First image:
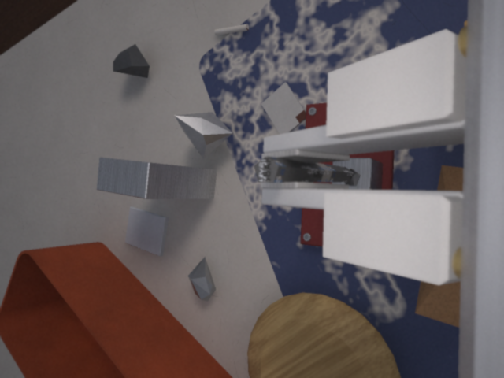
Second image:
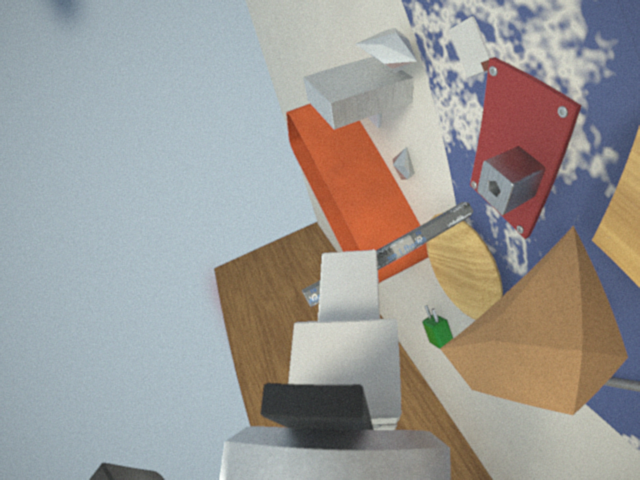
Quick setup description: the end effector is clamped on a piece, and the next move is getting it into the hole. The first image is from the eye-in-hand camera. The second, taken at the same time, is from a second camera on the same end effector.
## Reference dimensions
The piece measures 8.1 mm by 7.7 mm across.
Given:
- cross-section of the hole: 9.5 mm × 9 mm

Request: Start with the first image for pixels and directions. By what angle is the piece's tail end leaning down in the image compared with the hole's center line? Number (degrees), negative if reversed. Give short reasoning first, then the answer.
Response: Tip at (345, 175)
50 mm back along its center line: (310, 173)
If it were straight, that would be at (306, 168)
The difference has a component of 4.1 px down in the image
At about 2.65 px/mm, that's 4.1 / 2.65 = 1.5 mm
Its tail end leans asin(1.5 / 50) = 2° that way, so its tip points up in the image
Answer: 2
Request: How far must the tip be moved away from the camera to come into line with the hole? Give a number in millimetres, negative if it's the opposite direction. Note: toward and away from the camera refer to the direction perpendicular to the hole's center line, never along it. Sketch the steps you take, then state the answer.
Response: The first image: tip at (345, 175), hole at (350, 178)
The second image: tip at (468, 208), hole at (493, 188)
Let g be the gap along the axis, d the offset away from the first image's camera, and s the offset downward in the first image
s ≈ -0.9 mm
In the first image it looks 2.7 mm out along the axis: 0.28 g + 0.96 d + 0.01 s = 2.7
In the second image it looks 15.5 mm out along the axis: 0.78 g + 0.26 d + 0.57 s = 15.5
Solving: g = 21.7 mm, d = -3.5 mm
Answer: 3.5
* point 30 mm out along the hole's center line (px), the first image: (332, 175)
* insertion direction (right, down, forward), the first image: [0.52, 0.02, 0.85]
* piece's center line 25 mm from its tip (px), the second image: (428, 231)
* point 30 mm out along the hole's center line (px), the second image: (450, 210)
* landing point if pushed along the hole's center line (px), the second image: (498, 192)
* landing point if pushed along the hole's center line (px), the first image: (357, 177)
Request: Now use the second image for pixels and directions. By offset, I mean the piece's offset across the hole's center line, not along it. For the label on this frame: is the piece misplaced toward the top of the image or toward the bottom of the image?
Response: Bottom
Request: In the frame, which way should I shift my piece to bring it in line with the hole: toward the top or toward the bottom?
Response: top
